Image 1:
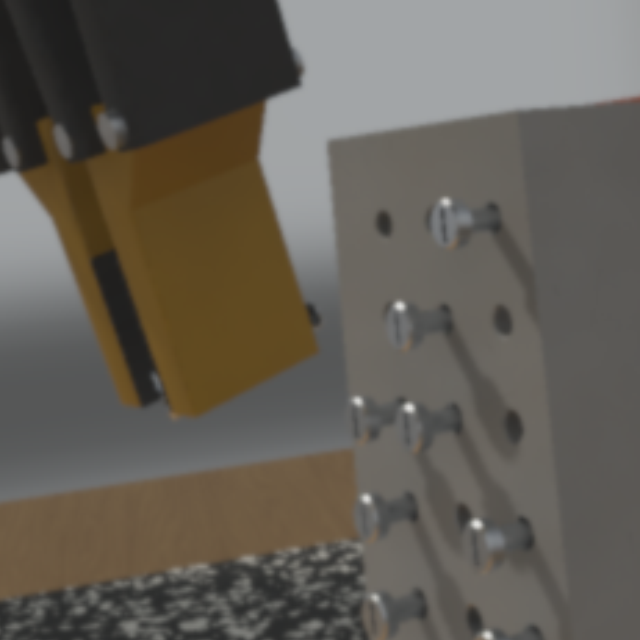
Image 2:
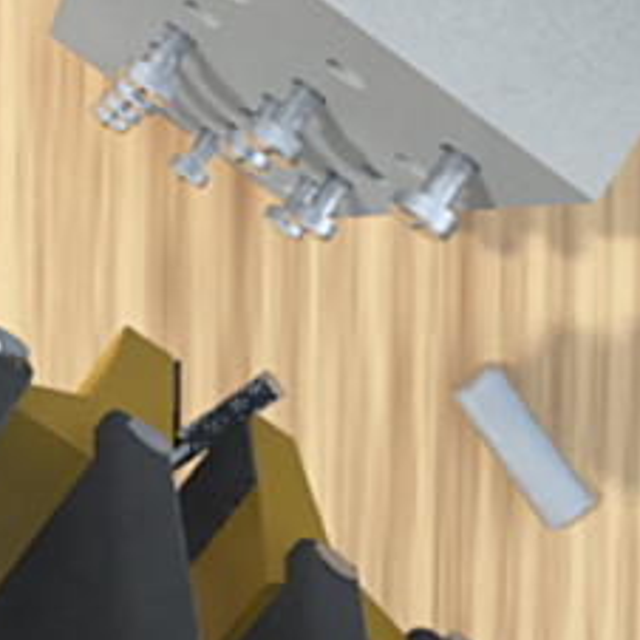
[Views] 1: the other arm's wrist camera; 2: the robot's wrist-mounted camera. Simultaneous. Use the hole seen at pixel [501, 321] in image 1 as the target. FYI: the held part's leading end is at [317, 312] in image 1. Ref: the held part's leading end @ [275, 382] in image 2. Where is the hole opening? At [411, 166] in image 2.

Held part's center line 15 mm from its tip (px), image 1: [221, 363]
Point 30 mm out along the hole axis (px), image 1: [334, 353]
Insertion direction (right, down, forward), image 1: [0.80, -0.01, 0.60]
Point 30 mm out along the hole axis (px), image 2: [276, 369]
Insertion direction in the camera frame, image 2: [0.56, -0.82, 0.08]
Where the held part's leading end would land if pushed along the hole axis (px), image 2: [423, 159]
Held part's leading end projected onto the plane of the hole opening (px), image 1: [494, 283]
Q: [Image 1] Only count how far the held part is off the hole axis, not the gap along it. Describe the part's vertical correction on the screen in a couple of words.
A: Move it down
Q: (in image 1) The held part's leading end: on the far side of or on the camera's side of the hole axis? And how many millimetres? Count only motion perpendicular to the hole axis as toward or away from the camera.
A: 0 mm
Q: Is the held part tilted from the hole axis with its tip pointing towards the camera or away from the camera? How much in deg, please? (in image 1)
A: Towards, 19°
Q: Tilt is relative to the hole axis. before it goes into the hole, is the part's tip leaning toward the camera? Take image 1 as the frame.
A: yes
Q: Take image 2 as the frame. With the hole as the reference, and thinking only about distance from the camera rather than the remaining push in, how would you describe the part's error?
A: Closer to the camera than the target
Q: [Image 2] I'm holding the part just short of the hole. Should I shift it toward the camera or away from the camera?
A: I should shift it away from the camera.
